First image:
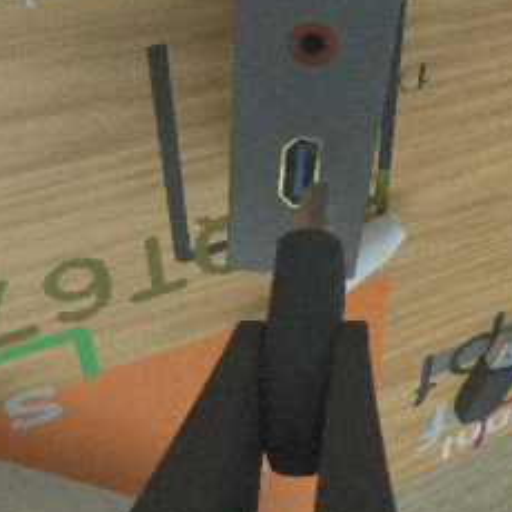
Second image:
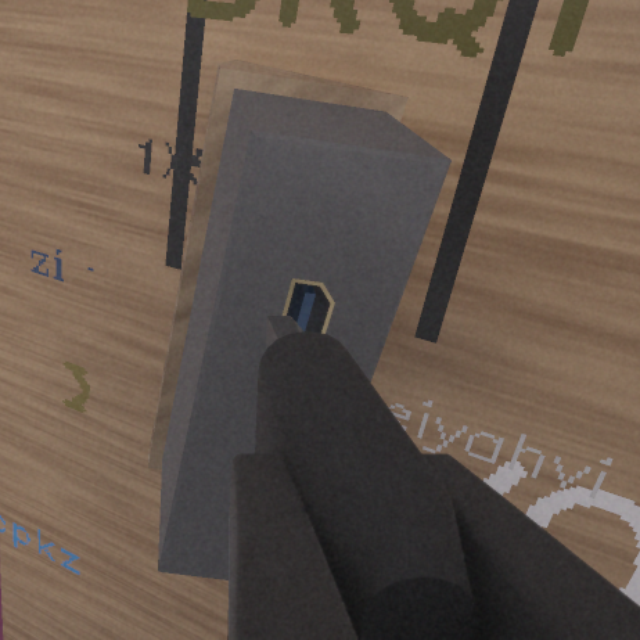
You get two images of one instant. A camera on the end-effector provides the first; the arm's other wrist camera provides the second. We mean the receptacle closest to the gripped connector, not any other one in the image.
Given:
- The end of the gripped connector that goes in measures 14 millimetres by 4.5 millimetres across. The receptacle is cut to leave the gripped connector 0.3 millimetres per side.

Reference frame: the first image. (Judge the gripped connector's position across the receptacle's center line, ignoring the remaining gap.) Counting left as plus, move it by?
4 mm
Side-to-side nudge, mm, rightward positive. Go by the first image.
-4 mm
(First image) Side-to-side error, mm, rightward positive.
4 mm
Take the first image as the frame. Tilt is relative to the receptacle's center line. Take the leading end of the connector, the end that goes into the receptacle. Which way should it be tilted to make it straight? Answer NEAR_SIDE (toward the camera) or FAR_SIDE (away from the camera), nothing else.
FAR_SIDE
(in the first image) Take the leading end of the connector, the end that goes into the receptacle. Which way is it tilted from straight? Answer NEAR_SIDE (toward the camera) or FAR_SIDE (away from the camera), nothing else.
NEAR_SIDE
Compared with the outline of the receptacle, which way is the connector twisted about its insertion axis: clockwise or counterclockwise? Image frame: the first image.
It's twisted counterclockwise.
